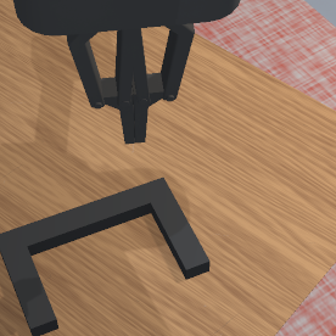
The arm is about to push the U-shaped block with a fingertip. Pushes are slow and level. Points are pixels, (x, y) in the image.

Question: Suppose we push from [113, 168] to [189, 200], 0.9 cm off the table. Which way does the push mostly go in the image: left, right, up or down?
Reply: right

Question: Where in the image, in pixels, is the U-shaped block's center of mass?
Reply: [96, 240]

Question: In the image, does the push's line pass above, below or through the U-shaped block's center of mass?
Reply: Above it

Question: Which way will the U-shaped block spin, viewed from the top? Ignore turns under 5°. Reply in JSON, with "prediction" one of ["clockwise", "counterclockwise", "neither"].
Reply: {"prediction": "clockwise"}
